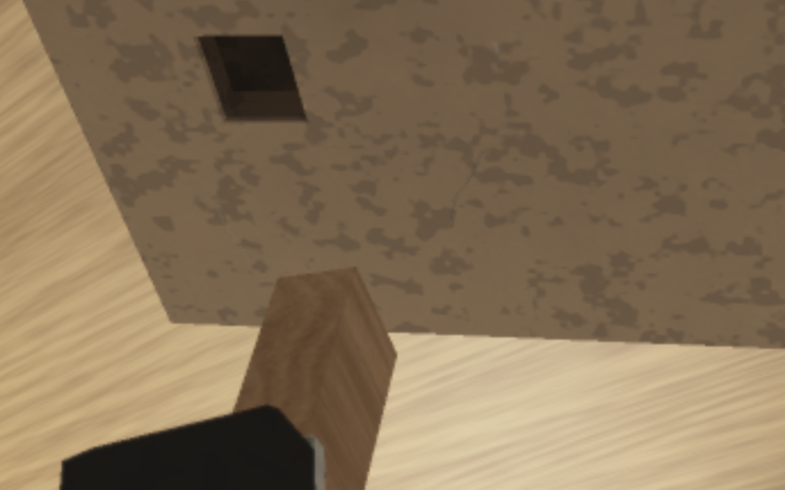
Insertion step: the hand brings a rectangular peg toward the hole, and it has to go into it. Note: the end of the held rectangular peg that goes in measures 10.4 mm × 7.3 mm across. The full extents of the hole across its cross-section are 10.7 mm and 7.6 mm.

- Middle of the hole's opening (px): (252, 80)
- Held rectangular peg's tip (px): (338, 316)
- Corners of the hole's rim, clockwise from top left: (196, 38), (281, 37), (305, 120), (225, 119)
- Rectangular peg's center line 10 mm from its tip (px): (313, 401)
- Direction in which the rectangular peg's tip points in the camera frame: [0.23, -0.65, 0.73]
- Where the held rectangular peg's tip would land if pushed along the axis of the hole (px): (367, 164)
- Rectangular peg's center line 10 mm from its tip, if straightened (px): (318, 417)
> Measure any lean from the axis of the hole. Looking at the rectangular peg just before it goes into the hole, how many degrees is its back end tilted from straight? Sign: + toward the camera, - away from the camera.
+11°
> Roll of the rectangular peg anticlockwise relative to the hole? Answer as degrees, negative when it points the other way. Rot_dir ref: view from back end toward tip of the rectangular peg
13
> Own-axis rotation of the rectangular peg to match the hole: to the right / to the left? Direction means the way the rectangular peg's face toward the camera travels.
Right
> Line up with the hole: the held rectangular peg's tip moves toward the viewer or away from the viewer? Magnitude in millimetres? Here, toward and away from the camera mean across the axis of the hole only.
Toward, 8 mm
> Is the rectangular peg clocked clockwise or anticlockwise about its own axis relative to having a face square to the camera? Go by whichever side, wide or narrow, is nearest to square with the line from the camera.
Anticlockwise
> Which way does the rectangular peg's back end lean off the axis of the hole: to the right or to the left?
Left
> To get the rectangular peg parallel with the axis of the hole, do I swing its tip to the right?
No
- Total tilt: 12°
